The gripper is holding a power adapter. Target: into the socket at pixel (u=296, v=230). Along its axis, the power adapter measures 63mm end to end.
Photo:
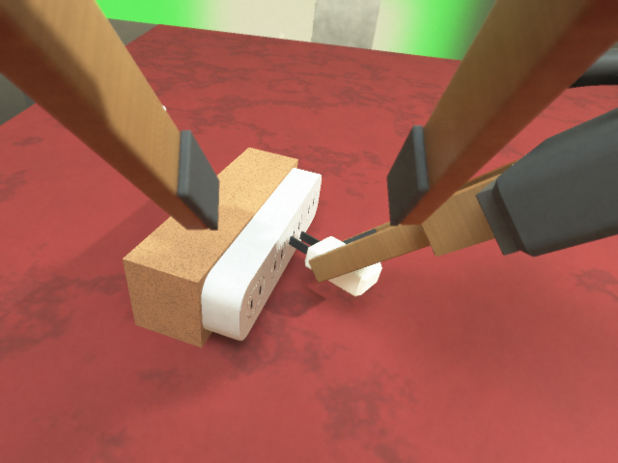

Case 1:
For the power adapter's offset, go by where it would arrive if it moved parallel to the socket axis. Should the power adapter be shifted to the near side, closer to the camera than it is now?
No

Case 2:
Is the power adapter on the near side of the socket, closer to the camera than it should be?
Yes

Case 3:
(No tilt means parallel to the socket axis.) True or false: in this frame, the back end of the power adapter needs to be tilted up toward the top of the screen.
True

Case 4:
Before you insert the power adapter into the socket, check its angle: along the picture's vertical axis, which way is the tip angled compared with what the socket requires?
Up

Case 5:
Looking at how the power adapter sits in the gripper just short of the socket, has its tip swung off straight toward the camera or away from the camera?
Its tip has swung 16° away from the camera.

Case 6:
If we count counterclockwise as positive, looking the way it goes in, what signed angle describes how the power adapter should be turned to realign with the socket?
9°

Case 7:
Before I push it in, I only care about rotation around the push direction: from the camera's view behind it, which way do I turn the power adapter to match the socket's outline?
Counterclockwise

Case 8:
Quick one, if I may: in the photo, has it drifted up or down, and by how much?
Down, 5 mm

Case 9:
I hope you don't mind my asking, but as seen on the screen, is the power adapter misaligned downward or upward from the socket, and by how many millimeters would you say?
Downward, 5 mm

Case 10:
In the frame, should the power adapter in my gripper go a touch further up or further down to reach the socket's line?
up
